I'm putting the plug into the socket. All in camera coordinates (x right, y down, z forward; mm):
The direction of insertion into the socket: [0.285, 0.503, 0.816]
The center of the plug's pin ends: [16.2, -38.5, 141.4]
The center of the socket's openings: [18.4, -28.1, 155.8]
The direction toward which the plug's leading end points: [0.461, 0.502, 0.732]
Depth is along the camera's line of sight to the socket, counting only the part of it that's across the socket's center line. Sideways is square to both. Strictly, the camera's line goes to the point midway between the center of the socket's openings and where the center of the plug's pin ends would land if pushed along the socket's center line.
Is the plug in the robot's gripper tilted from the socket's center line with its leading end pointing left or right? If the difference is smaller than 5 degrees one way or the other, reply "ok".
right
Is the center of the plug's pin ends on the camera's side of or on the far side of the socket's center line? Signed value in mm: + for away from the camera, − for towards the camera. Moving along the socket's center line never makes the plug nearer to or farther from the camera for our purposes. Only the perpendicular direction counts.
0.9
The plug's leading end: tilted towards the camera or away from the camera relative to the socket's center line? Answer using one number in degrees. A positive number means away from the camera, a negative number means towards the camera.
-4
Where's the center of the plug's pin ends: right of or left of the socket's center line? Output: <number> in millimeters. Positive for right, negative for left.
3.1
